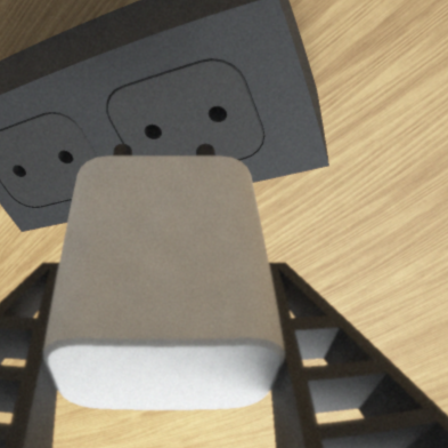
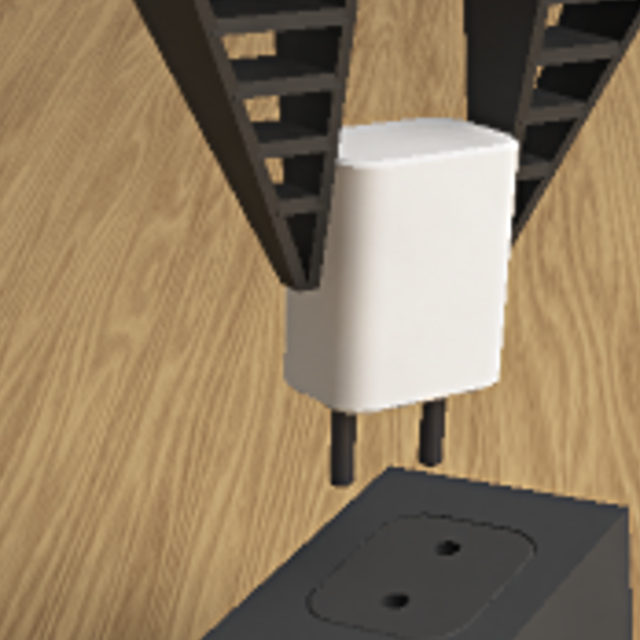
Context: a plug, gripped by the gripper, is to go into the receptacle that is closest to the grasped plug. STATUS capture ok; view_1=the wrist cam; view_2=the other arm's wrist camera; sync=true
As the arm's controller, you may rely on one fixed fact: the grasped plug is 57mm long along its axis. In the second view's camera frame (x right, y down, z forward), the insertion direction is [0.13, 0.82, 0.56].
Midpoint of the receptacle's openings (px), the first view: (184, 123)
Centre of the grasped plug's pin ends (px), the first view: (164, 149)
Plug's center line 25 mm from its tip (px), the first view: (164, 227)
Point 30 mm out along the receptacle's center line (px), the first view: (164, 196)
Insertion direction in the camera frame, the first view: [0.18, -0.64, 0.75]
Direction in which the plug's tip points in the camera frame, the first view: [0.00, -0.66, 0.76]
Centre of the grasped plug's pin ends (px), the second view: (386, 473)
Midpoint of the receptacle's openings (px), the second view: (421, 574)
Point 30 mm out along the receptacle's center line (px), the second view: (406, 422)
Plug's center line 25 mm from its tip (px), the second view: (393, 334)
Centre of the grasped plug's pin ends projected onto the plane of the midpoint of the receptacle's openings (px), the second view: (396, 568)
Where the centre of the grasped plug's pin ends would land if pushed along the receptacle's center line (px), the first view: (177, 107)
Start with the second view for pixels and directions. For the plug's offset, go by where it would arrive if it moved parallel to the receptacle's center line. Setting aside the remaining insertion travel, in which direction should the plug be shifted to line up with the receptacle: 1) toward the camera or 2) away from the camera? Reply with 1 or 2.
1
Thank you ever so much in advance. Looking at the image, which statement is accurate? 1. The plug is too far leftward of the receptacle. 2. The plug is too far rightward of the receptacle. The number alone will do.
1
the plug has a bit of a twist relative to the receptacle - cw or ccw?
cw
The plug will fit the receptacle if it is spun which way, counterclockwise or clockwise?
counterclockwise
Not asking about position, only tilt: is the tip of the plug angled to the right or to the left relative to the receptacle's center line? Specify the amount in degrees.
9 deg left
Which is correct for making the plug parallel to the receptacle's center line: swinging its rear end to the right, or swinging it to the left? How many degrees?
9 deg left
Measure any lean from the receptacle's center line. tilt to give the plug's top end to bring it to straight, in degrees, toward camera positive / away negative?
+5°
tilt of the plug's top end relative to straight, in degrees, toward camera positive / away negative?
-5°
